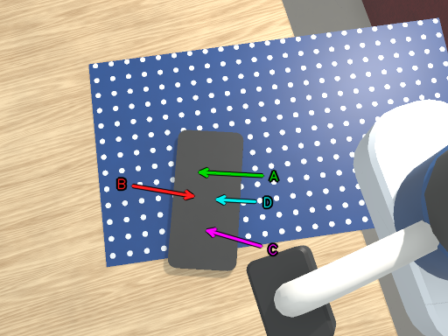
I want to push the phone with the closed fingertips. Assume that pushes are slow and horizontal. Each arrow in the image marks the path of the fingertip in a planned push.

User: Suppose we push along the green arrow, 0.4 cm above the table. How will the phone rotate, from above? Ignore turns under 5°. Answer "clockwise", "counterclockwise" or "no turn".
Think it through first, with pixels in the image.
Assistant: The push goes from (262, 175) to (200, 172).
In the image, it goes mostly left.
The center of mass is at (206, 198).
The push's line passes above the center of mass.
Pushing left, above the center of mass, turns it counterclockwise.
Answer: counterclockwise
